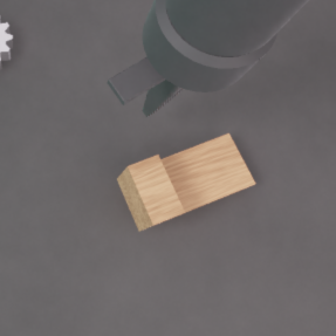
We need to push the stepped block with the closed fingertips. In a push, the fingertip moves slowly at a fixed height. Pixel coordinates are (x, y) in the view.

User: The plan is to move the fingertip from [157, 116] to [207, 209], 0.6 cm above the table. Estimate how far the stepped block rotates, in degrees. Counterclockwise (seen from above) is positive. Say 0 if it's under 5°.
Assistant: -53
